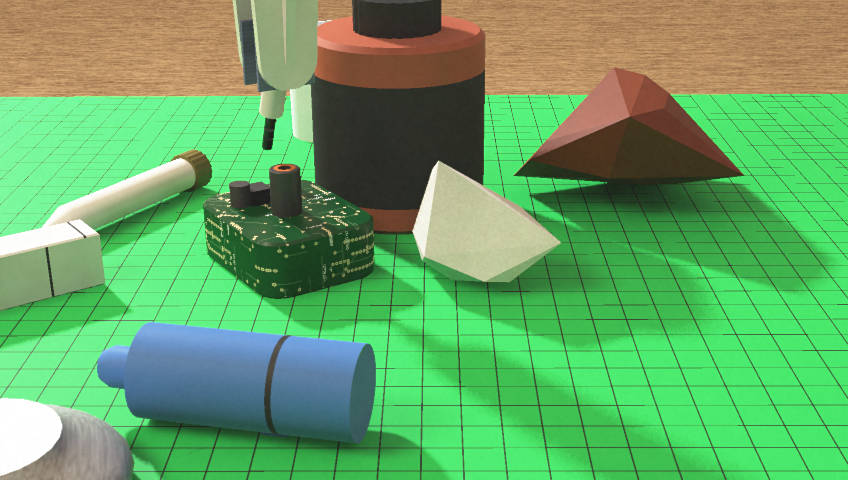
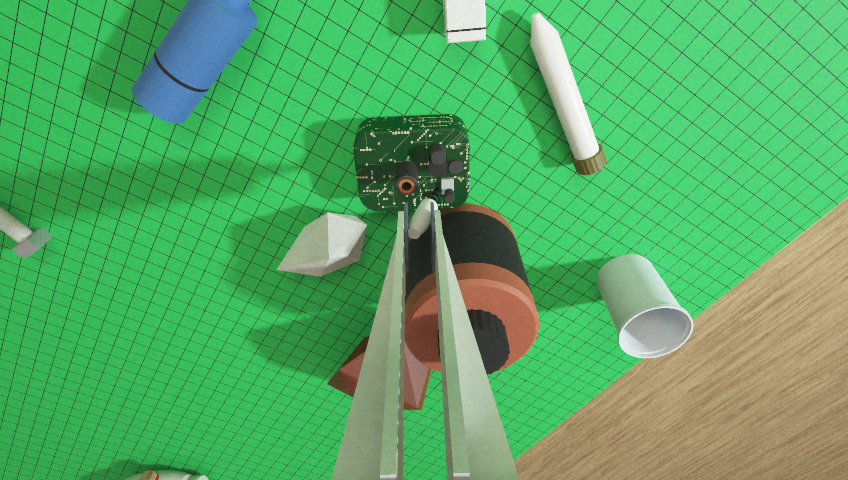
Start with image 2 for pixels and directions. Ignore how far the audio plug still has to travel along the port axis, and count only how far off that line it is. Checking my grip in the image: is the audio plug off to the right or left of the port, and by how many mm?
Right, 14 mm
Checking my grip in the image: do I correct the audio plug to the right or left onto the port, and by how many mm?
Left, 14 mm
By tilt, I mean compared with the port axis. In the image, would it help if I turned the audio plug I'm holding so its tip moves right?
No
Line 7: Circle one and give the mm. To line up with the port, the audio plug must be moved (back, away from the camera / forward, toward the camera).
Forward, toward the camera, 1 mm
